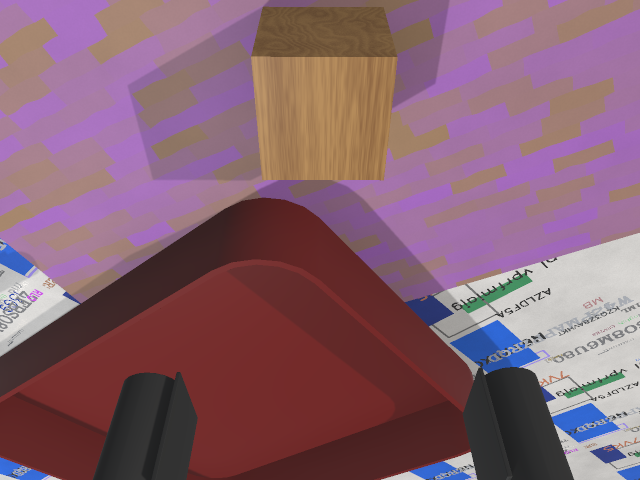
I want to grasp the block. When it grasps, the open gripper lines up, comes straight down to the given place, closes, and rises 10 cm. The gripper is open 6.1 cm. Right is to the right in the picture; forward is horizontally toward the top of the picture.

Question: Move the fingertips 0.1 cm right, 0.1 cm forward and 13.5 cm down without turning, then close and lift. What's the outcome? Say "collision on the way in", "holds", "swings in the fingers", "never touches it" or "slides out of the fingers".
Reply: holds

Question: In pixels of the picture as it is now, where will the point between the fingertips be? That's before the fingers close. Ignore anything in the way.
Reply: (327, 96)

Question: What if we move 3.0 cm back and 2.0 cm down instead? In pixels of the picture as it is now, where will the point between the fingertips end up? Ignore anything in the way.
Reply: (326, 386)

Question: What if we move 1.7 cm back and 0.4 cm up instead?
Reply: (328, 449)

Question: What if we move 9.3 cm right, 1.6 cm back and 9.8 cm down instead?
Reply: (567, 183)

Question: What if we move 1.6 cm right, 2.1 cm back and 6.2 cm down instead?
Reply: (373, 260)
